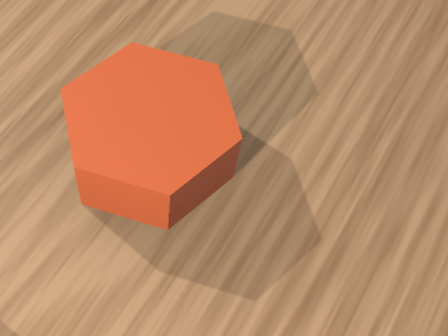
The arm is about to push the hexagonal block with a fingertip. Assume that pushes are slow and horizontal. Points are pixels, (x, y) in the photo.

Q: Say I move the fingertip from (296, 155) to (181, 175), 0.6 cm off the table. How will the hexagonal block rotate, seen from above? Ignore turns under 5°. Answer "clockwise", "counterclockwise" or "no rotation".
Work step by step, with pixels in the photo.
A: In the photo, it goes mostly left.
The center of mass is at (149, 134). Projected to the push's height, it's at (149, 144).
The push's line passes below the center of mass.
Pushing left, below the center of mass, turns it clockwise.
Answer: clockwise
